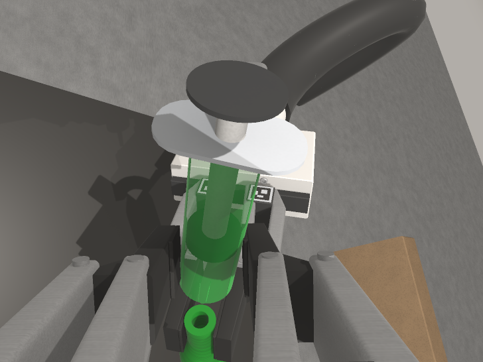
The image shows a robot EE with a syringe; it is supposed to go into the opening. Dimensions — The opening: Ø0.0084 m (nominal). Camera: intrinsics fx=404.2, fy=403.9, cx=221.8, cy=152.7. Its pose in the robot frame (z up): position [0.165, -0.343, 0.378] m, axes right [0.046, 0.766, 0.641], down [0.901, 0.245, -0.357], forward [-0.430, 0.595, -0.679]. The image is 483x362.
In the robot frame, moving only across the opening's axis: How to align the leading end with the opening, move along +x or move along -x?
-x
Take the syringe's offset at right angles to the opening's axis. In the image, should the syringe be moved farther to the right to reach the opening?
No
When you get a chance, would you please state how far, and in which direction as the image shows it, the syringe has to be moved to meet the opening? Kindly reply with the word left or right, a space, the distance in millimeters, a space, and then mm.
left 2.4 mm
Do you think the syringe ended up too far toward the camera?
Yes
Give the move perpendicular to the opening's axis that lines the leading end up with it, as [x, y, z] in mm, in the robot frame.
[-3.6, -1.3, -3.0]
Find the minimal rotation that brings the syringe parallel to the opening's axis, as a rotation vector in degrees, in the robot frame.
[8, -2, 3]
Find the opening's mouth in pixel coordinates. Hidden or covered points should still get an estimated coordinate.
(200, 319)
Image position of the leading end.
(202, 299)
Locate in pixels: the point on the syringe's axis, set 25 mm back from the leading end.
(207, 267)
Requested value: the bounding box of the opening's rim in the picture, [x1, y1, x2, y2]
[191, 311, 208, 328]
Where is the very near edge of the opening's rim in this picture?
(201, 328)
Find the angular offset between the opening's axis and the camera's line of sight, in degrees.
25.5
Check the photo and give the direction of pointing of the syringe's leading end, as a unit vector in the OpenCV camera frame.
[-0.11, 0.74, 0.66]
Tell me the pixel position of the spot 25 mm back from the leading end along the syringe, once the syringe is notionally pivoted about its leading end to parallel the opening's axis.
(198, 268)
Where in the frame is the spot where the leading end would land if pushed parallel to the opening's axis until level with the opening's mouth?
(206, 327)
